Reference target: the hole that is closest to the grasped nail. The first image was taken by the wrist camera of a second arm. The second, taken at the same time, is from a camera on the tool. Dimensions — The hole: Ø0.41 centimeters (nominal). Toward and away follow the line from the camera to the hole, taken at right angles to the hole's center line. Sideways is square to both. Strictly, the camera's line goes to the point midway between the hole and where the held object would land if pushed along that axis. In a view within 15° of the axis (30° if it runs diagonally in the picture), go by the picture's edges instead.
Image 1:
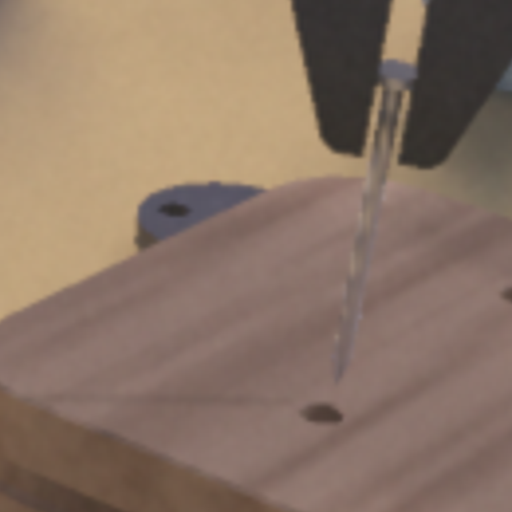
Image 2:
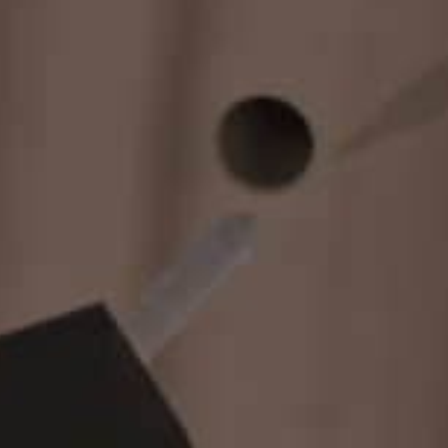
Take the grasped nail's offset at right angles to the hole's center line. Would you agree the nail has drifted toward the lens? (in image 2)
No
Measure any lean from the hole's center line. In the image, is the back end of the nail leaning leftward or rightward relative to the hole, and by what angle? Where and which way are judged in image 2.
Leftward, 6.4°
